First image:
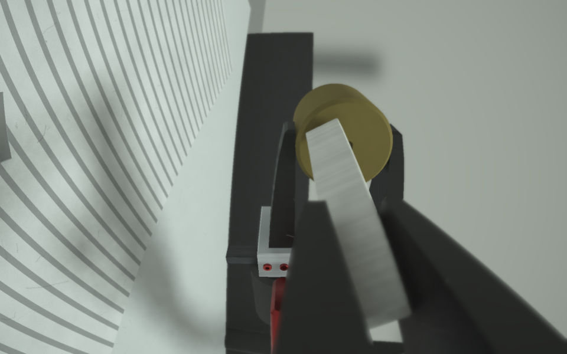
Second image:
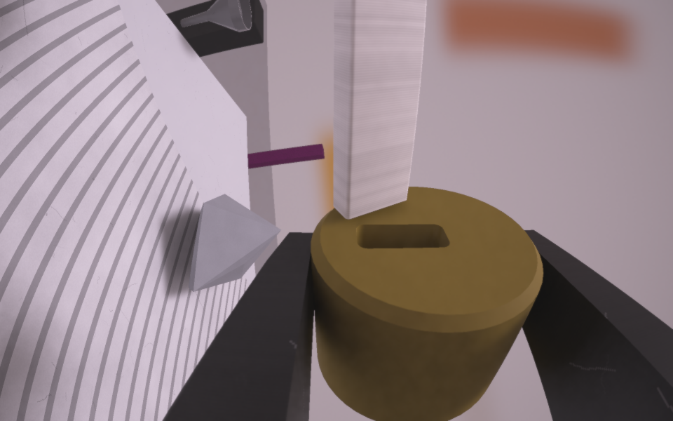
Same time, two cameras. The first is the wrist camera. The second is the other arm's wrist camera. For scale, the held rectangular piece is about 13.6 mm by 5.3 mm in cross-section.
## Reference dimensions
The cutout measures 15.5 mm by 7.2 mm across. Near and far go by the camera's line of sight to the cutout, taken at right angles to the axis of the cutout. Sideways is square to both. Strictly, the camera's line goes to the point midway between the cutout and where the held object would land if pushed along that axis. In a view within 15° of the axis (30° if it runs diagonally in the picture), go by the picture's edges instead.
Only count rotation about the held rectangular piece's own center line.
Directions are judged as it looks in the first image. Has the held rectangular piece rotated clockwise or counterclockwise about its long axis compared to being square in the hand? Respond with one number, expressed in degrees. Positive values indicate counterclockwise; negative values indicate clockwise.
29.2
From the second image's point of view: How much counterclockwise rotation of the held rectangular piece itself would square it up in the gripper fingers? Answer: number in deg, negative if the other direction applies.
-29.2
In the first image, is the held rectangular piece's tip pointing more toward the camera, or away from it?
away
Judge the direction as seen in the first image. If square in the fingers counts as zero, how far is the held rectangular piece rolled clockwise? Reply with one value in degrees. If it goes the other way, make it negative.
-29.2
